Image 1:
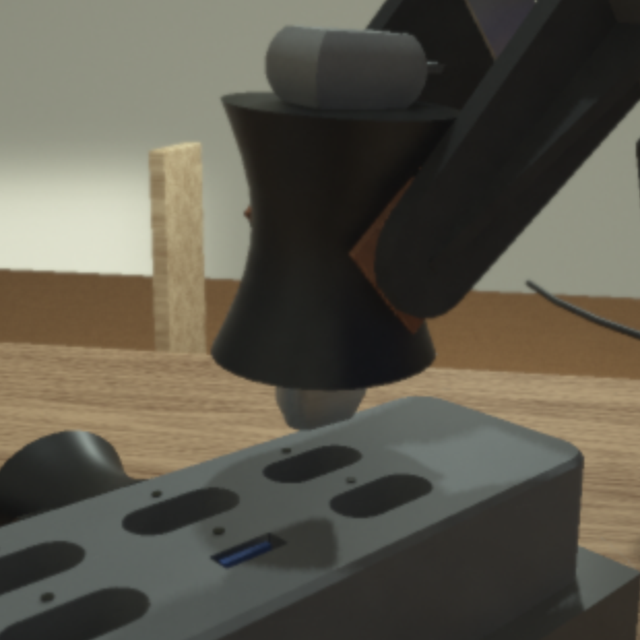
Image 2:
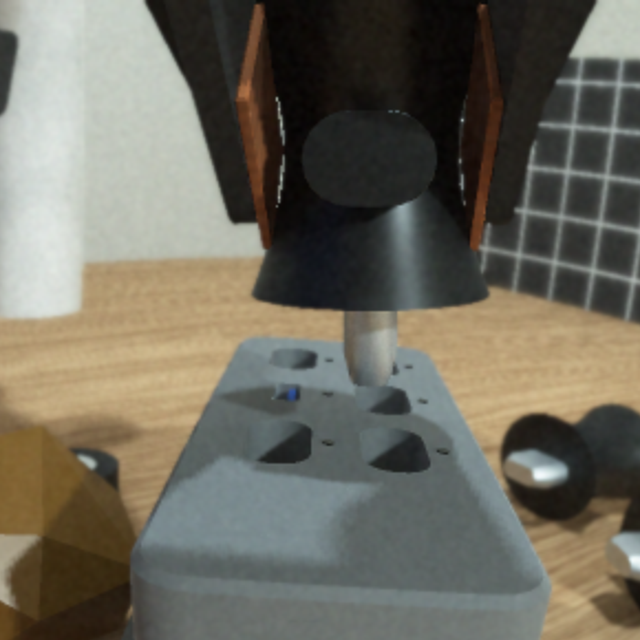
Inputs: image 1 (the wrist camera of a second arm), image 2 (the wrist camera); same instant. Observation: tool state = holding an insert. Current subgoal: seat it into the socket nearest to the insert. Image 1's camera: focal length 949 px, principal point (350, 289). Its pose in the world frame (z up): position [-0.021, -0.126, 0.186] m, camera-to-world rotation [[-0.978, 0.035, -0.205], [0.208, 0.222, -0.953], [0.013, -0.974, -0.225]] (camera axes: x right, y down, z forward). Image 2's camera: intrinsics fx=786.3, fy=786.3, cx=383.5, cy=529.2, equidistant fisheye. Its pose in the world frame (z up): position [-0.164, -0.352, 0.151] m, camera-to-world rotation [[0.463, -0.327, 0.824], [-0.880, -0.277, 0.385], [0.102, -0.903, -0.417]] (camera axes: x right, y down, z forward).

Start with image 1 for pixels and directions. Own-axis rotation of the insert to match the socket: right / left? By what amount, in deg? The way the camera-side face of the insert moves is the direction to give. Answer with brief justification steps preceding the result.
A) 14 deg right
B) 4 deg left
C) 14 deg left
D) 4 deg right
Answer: Across its leading end, its midline runs from (289, 427) to (349, 410)
Matched to the socket, that would run from (291, 427) to (348, 409)
So it's rolled about 4° left
=> D

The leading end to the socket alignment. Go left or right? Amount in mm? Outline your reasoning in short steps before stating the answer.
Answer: Leading end at (320, 418), socket at (313, 463)
Gap along the axis ≈ 11.5 mm
Pushed straight in, it lands at (320, 474)
Its miss has a component of 6.8 px right
Scale that way ≈ 5.1 px/mm
Offset = 6.8 / 5.1 = 1.3 mm
=> left, 1.3 mm

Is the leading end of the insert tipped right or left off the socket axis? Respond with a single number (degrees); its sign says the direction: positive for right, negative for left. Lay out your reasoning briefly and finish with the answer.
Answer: Leading end at (320, 418)
50 mm back along its center line: (340, 158)
If it were straight, that would be at (321, 154)
The difference has a component of 18.3 px right
At about 5.64 px/mm, that's 18.3 / 5.64 = 3.2 mm
Its upper end leans asin(3.2 / 50) = 4° that way, so its leading end points left
=> -4

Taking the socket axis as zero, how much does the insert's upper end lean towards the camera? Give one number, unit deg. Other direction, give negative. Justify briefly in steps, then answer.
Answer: If it were straight, the insert would be seen about 69° from end-on
It's seen about 65° from end-on
Its upper end leans 69 - 65 = 4° closer to the camera, so its leading end points farther from the camera
=> 4

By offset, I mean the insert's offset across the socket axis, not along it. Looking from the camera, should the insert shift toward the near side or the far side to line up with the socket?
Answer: Far side

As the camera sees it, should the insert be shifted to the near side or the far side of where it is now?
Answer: the far side

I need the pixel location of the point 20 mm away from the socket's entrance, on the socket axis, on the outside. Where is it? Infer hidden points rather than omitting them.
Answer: (313, 367)

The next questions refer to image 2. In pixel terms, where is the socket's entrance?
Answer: (393, 448)

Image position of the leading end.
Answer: (370, 375)

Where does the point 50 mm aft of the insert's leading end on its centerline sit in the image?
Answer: (371, 68)

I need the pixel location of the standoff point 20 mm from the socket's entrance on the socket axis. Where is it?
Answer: (407, 330)

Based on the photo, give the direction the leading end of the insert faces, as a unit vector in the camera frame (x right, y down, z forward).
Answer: [-0.01, 0.90, 0.43]

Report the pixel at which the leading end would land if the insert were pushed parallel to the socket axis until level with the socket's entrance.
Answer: (363, 441)
